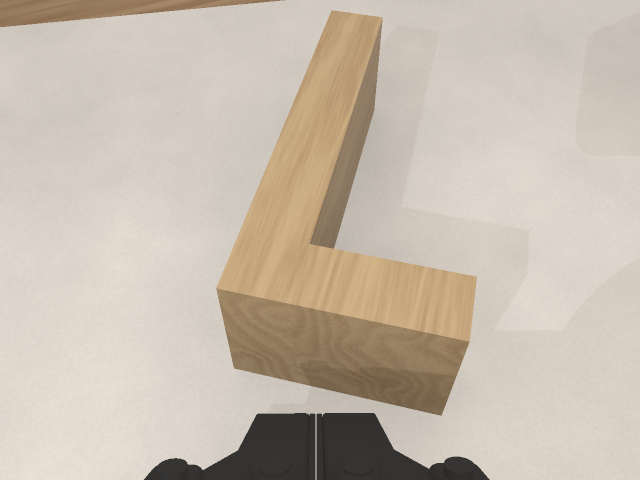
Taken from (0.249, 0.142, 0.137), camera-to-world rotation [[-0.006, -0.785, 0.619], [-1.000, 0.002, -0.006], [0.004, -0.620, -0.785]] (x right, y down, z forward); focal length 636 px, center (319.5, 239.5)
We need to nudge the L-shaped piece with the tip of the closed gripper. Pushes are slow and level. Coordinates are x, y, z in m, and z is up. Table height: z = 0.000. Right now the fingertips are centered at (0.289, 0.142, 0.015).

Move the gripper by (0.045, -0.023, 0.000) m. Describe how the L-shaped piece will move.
It slides, and turns counterclockwise by about 20° (seen from above).
